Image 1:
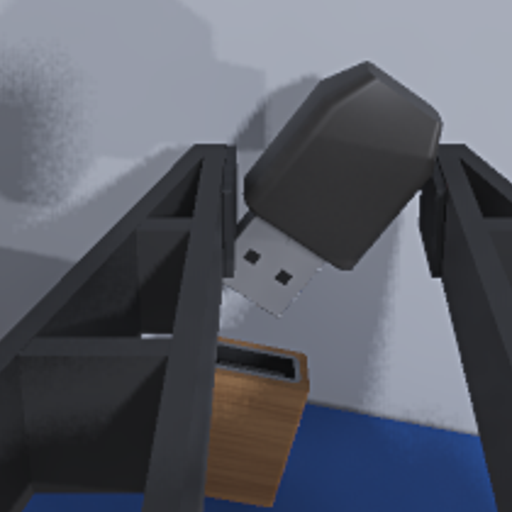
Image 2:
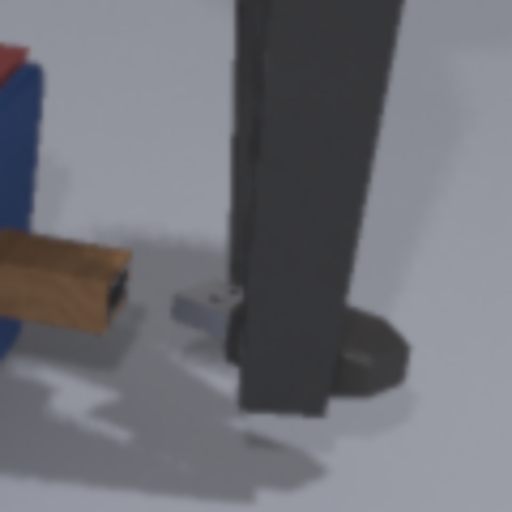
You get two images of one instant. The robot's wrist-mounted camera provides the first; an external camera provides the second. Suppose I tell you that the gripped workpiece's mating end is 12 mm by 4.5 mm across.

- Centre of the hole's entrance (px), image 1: (253, 361)
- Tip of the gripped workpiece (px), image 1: (243, 288)
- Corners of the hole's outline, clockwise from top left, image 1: (211, 343), (293, 359), (295, 379), (211, 363)
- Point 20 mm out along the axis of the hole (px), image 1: (288, 241)
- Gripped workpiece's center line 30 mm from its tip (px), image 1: (376, 126)
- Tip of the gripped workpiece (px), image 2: (192, 298)
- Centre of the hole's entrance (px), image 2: (117, 292)
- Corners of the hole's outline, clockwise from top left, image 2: (128, 265), (125, 293), (107, 319), (109, 291)
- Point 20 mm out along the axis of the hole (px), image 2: (242, 315)
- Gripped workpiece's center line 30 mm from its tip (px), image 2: (355, 358)
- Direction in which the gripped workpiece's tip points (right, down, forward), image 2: [-0.77, -0.24, 0.59]
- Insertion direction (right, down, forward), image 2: [-0.95, -0.15, 0.27]
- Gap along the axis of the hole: 11.1 mm
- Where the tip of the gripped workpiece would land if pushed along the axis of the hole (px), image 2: (123, 285)
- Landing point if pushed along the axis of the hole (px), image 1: (224, 354)
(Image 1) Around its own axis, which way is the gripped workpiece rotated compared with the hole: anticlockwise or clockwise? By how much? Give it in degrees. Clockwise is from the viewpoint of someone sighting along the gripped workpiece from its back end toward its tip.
Clockwise, 2°
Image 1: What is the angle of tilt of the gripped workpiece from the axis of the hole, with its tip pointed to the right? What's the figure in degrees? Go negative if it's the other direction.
-21
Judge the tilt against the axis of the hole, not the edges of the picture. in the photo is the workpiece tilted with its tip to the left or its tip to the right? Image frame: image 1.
left
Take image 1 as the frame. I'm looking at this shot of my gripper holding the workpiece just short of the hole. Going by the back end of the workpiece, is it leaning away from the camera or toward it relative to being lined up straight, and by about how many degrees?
Away from the camera, 5°
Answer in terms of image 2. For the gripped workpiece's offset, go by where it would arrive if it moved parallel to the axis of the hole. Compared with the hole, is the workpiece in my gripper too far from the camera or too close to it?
It's too far from the camera.
